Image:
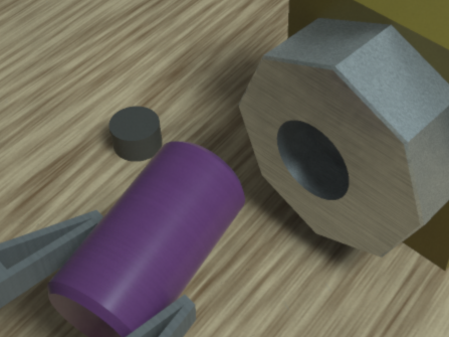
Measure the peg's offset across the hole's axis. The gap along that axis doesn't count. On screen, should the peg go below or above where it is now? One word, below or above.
below
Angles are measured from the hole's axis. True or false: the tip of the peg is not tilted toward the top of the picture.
False
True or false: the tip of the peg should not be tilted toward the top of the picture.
True
